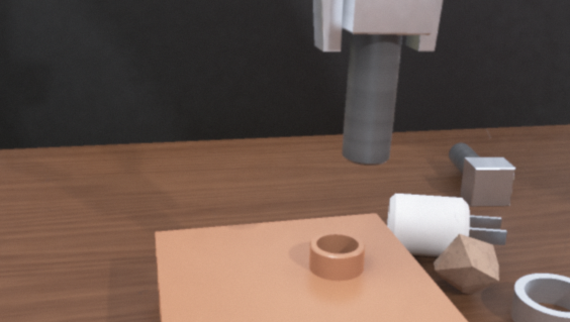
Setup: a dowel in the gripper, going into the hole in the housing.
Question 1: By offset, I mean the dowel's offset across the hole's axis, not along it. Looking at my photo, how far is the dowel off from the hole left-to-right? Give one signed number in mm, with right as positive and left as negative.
+6.9 mm

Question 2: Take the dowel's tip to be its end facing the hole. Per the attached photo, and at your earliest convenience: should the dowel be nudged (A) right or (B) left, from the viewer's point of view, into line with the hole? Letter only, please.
B

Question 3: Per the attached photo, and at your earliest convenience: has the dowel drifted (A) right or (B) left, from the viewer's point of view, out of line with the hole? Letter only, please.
A

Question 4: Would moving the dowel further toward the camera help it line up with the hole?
No

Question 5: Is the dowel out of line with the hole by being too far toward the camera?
Yes
